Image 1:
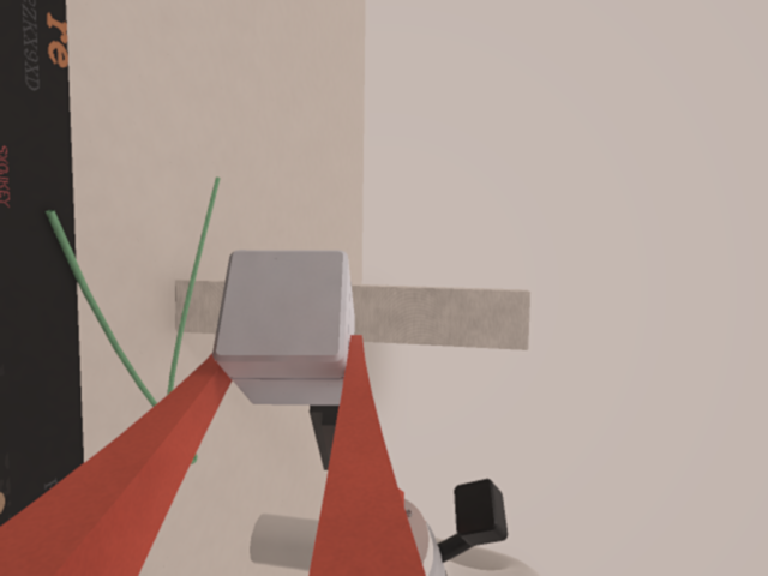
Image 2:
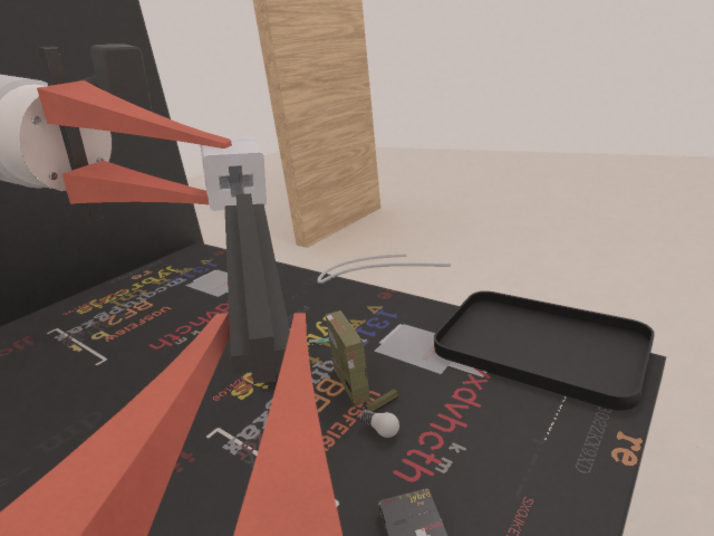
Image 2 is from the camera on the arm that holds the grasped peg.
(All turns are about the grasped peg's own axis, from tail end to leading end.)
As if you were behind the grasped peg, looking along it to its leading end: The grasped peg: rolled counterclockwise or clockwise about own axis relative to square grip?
Clockwise
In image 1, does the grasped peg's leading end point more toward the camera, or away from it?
Toward
